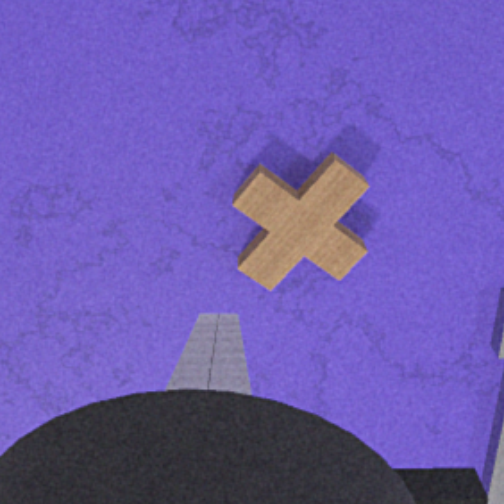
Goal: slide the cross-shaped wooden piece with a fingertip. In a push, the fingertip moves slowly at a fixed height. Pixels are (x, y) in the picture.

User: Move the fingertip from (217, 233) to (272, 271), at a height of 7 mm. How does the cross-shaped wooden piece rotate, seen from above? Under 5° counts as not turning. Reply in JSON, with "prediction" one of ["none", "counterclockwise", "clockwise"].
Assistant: {"prediction": "counterclockwise"}
